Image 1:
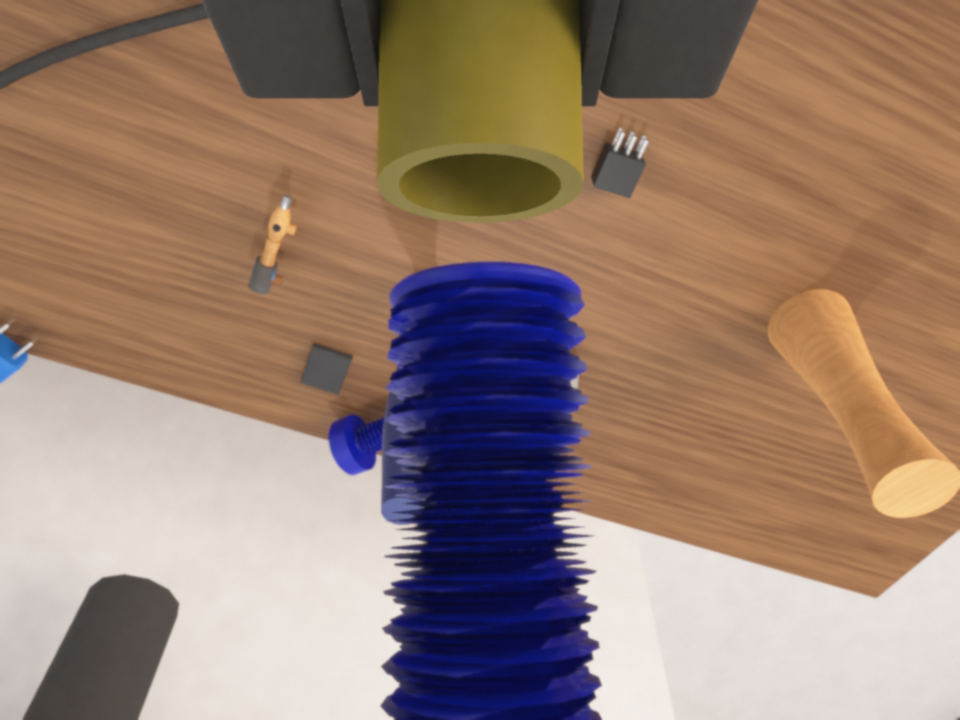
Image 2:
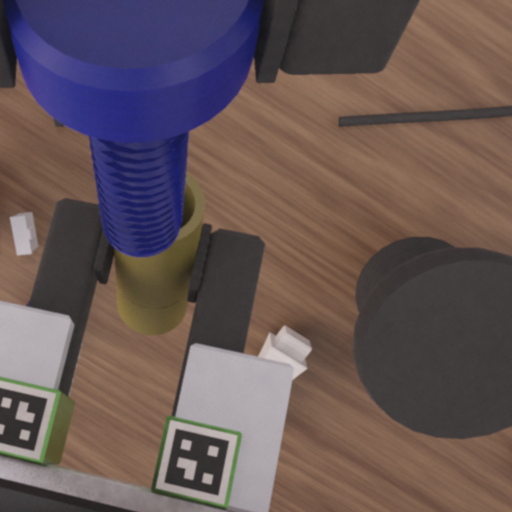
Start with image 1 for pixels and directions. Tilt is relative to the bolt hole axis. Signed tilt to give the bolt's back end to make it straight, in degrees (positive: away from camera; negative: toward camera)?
+4°

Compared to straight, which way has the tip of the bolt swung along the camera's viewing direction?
Away from the camera

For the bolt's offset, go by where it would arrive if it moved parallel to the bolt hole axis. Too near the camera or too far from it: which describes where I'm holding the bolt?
Too near the camera.

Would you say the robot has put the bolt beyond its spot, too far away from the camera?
No

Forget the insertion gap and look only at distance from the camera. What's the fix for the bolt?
Move it away from the camera.
